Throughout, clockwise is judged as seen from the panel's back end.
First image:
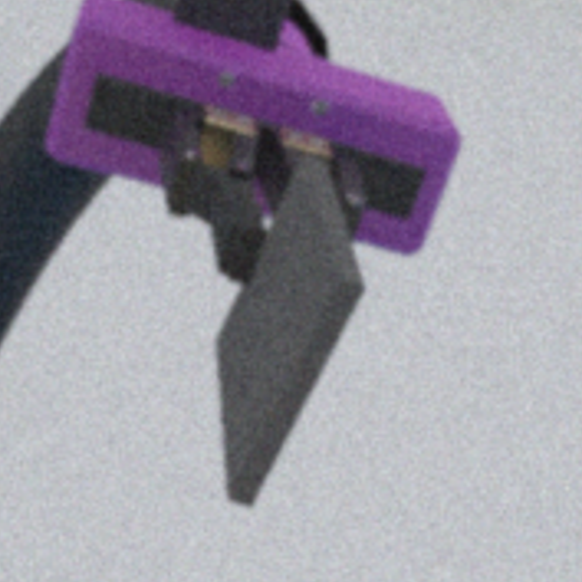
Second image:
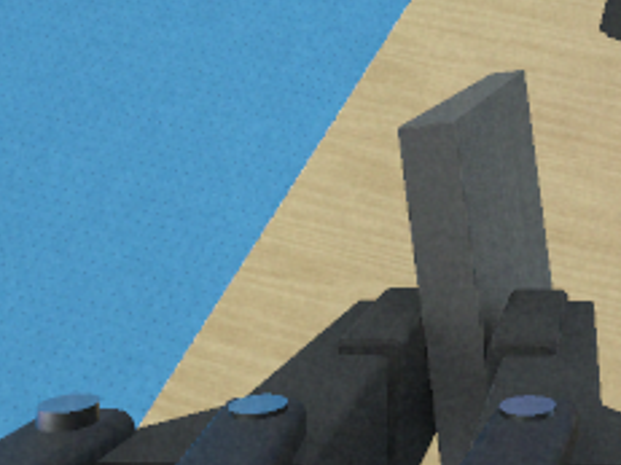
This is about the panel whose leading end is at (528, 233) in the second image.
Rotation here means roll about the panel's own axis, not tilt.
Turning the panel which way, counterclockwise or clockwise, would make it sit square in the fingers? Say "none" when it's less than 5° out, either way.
clockwise
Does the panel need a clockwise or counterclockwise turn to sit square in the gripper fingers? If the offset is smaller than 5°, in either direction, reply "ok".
clockwise
